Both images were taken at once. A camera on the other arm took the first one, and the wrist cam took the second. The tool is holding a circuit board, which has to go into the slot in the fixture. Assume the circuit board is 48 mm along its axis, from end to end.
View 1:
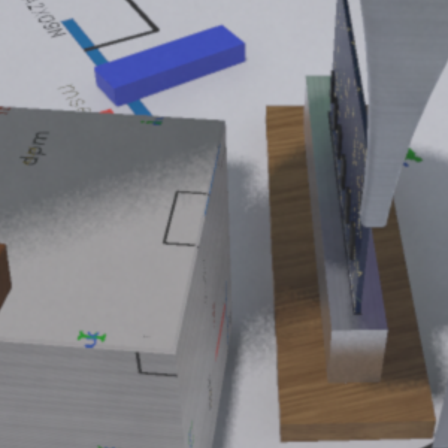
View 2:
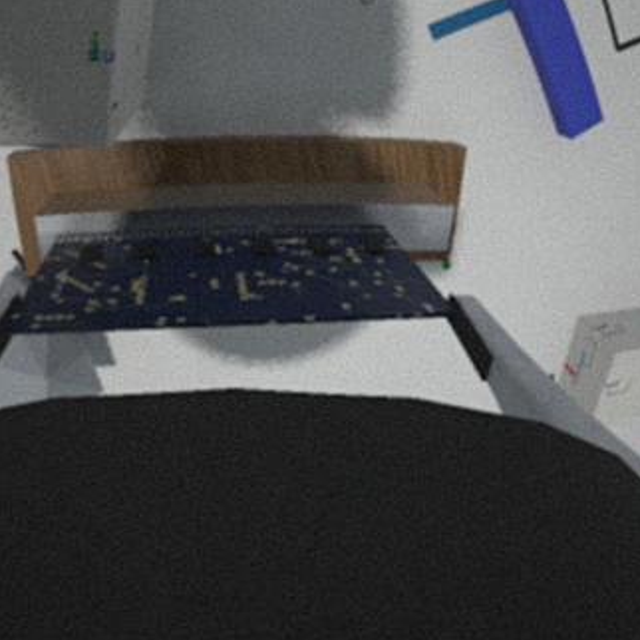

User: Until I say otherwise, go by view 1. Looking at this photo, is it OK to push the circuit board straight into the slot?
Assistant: Yes. It's lined up and straight, so guide it straight in.

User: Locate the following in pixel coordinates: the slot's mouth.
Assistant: [342, 200]

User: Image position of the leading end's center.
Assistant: [343, 200]

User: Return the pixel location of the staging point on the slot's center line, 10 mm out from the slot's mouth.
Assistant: [344, 173]

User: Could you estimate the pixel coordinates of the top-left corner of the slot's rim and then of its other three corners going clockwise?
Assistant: [327, 113], [334, 113], [361, 310], [352, 310]

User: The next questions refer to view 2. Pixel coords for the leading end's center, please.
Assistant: [222, 231]

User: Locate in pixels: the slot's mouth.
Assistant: [223, 230]

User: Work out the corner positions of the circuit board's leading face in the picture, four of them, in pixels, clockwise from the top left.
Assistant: [65, 236], [376, 226], [375, 232], [65, 241]

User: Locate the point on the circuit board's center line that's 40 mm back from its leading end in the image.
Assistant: [234, 303]

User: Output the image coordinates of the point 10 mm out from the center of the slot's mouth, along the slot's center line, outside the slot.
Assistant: [225, 244]

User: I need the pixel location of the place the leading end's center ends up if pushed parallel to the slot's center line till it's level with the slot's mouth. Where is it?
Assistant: [222, 231]

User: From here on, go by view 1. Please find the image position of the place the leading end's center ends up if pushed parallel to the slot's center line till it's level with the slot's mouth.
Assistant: [343, 201]
